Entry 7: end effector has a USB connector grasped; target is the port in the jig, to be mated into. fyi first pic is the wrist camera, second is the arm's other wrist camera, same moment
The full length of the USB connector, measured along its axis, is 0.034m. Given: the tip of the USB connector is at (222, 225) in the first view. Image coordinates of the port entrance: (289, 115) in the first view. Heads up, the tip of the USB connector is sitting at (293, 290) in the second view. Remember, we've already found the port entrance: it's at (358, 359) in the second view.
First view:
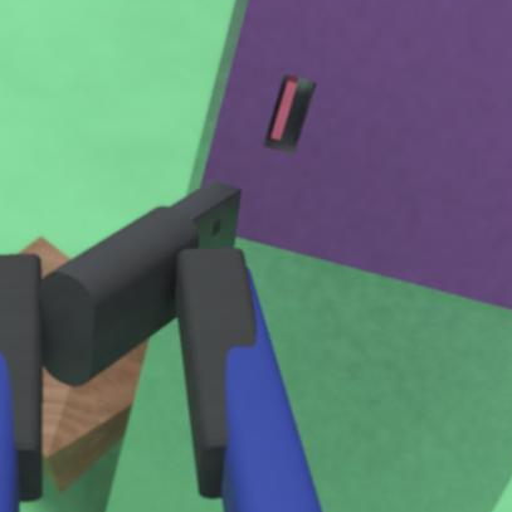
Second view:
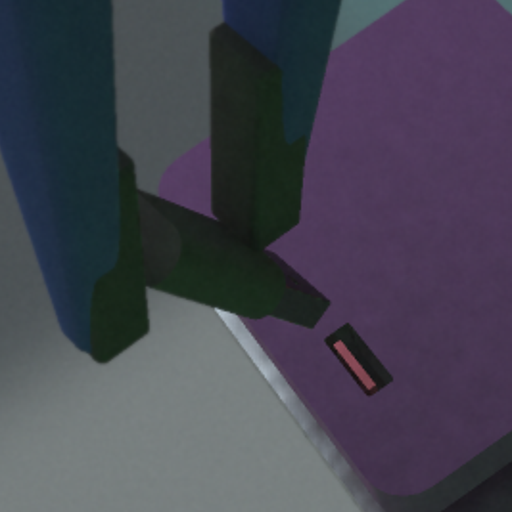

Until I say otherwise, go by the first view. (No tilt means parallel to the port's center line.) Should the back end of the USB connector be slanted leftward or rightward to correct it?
It should be slanted rightward.
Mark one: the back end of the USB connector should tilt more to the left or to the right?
right
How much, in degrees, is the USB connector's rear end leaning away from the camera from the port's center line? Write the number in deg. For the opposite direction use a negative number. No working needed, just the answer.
-3
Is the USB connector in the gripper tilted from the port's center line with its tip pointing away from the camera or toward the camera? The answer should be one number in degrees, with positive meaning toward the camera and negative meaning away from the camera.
-3
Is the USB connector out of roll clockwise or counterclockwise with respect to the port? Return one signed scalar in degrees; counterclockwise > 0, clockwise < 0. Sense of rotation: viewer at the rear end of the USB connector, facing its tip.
9
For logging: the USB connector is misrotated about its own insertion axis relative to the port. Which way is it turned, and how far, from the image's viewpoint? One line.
counterclockwise 9 degrees
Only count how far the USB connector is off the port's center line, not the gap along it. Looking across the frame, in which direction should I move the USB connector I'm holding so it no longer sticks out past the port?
To the right.
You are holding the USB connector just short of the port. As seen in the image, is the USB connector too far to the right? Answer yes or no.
No
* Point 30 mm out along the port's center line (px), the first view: (263, 220)
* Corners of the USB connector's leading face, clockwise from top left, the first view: (212, 178), (242, 188), (232, 271), (203, 260)
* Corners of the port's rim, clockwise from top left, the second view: (322, 339), (348, 321), (394, 379), (368, 398)
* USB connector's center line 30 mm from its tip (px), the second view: (155, 241)
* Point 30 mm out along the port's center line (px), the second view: (325, 275)
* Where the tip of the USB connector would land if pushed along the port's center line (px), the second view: (334, 380)
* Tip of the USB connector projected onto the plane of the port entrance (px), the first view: (256, 109)
